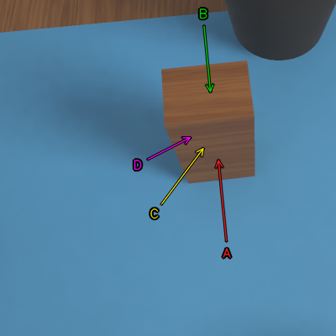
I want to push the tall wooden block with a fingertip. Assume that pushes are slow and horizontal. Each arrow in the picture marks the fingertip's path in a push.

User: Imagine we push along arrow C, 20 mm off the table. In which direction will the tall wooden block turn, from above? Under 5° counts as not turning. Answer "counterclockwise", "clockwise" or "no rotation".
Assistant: clockwise
